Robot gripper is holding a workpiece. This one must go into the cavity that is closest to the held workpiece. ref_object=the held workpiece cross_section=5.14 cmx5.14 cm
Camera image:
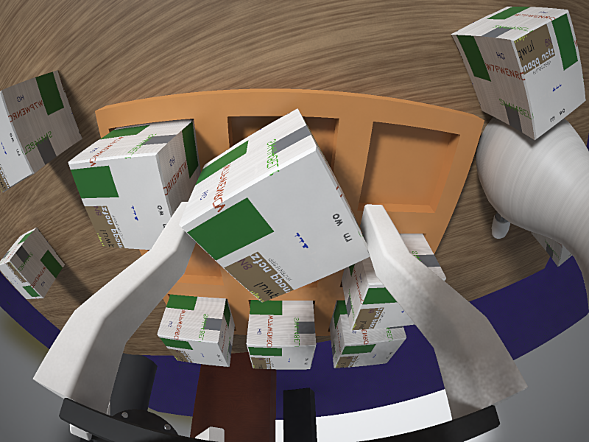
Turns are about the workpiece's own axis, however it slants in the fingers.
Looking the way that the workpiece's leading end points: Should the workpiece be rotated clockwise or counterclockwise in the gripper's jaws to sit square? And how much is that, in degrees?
Clockwise, 31 deg

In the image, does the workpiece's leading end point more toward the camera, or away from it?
Away

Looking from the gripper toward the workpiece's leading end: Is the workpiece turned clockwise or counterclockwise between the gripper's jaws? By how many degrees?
Counterclockwise, 31 deg
